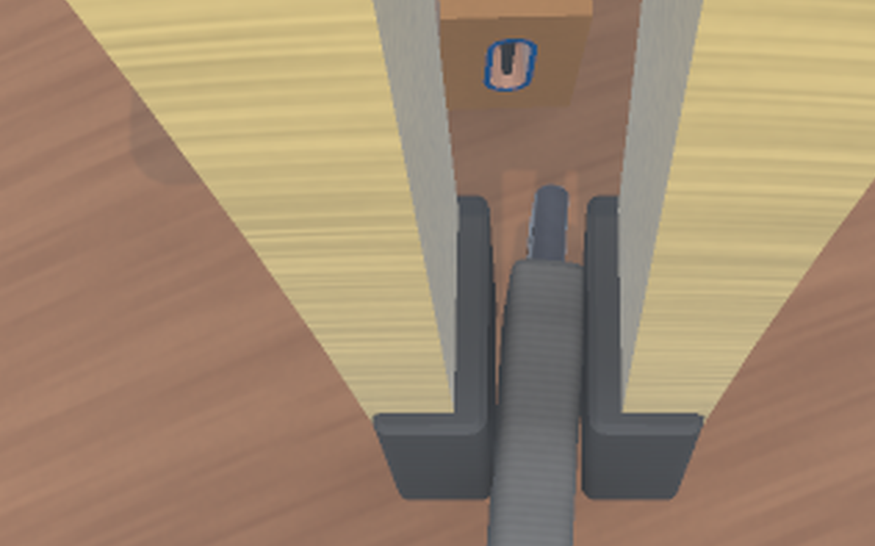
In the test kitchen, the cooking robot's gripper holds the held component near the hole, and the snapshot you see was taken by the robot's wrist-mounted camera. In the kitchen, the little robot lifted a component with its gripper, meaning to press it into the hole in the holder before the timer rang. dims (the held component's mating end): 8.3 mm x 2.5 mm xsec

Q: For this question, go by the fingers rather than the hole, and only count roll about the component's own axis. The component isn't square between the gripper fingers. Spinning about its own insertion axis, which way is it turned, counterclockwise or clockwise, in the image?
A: clockwise
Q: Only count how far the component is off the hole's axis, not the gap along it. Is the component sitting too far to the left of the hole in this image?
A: No
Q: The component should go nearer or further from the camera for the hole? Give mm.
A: Nearer, 1 mm.
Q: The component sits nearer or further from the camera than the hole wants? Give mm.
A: Further, 1 mm.
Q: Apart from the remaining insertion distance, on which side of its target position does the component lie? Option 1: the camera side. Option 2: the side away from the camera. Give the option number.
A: 2
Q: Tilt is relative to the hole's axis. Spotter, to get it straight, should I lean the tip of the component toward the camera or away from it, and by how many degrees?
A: Toward the camera, 7.9°
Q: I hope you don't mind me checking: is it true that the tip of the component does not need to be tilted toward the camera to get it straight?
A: No
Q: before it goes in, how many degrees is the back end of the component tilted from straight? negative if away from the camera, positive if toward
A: +7.9°
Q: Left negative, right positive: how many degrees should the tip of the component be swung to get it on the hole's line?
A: -6.9°
